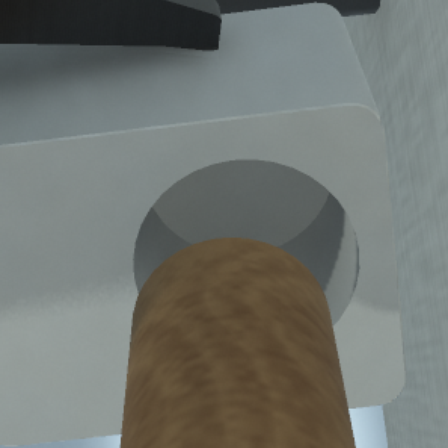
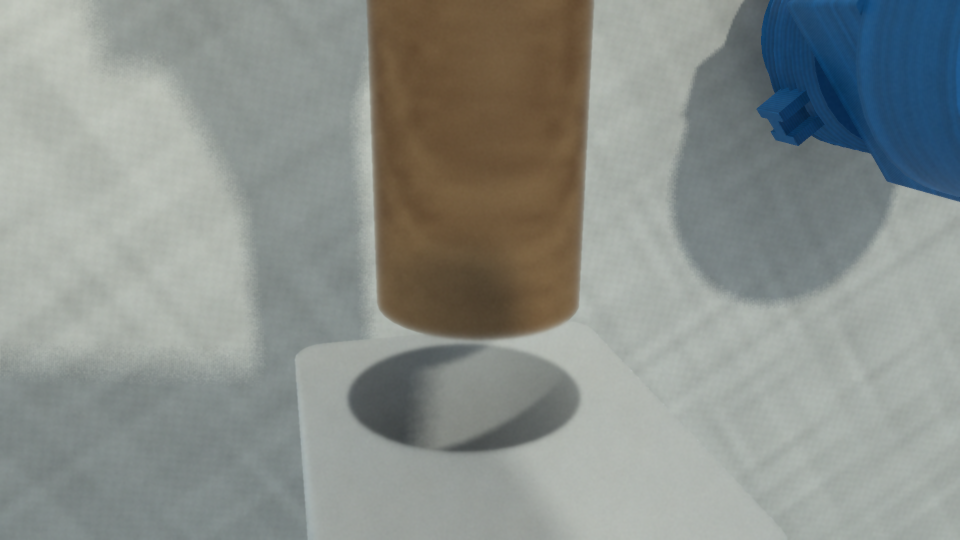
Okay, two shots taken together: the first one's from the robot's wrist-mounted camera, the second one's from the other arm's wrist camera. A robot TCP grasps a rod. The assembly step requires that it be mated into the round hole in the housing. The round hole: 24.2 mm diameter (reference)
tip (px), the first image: (231, 327)
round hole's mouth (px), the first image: (246, 264)
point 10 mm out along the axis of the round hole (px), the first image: (250, 311)
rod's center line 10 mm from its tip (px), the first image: (234, 384)
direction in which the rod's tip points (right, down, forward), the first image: [0.01, -0.30, 0.95]
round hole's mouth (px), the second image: (464, 391)
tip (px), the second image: (478, 298)
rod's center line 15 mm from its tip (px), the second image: (479, 147)
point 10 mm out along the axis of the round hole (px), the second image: (464, 302)
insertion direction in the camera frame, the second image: [-0.01, 0.94, 0.33]
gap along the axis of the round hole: 11.1 mm
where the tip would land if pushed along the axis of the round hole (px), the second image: (477, 399)
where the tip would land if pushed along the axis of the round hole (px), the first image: (228, 274)

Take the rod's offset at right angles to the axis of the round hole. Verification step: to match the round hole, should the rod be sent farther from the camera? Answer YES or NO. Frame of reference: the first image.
NO

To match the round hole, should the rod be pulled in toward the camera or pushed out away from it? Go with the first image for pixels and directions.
Pulled in

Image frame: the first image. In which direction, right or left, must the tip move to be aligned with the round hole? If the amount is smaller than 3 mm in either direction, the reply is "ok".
ok

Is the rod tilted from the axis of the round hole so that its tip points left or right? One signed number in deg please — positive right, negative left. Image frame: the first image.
0
